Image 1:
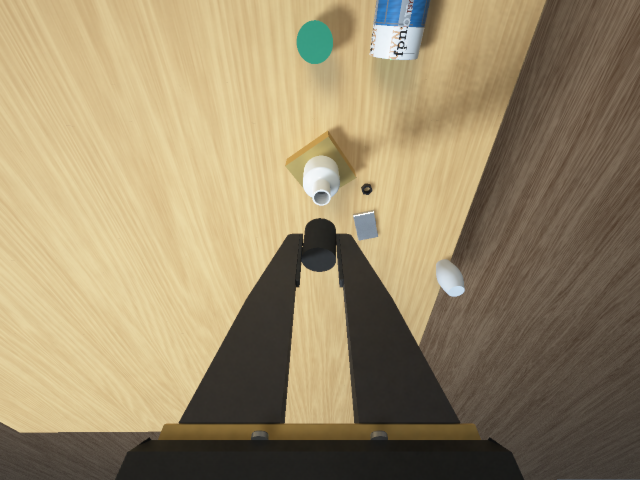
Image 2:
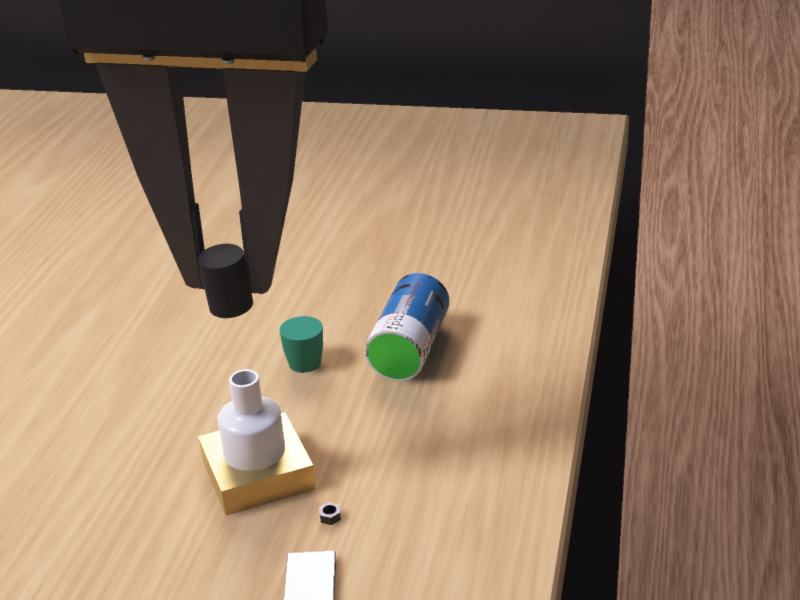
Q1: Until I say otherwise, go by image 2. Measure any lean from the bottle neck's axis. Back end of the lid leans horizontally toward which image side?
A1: Left
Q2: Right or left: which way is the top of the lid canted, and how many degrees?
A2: Left, 3 degrees
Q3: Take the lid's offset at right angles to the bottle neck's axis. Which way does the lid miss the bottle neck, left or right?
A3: left
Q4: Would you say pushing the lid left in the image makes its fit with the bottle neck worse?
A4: Yes
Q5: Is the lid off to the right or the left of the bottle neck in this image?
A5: The left
